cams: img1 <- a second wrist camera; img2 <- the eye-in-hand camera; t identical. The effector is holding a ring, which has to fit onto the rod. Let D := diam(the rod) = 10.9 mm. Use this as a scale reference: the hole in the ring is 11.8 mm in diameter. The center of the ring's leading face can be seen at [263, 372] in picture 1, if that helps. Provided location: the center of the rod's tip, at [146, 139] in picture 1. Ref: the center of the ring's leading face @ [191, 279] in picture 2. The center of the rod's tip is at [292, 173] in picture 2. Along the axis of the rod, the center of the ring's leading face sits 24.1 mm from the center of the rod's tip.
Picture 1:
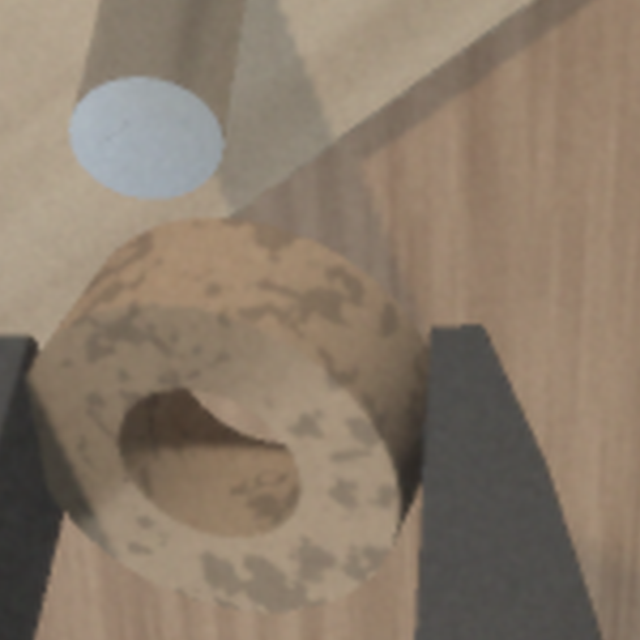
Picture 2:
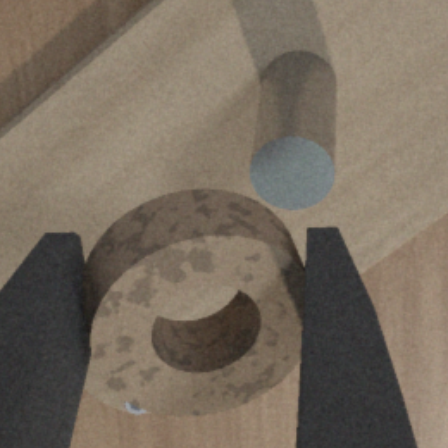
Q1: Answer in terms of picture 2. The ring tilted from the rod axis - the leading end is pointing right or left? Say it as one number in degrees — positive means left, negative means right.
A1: 16.4
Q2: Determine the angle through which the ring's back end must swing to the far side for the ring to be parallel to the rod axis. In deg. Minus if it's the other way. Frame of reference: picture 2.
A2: -0.5
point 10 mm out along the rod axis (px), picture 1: [128, 228]
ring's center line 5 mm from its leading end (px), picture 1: [234, 421]
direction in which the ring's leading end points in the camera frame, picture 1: [0.24, -0.58, 0.78]
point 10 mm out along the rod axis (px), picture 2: [288, 215]
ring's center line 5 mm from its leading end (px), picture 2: [199, 306]
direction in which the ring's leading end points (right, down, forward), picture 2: [-0.31, -0.54, 0.78]
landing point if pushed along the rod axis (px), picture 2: [211, 171]
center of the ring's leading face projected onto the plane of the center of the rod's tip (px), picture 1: [290, 143]
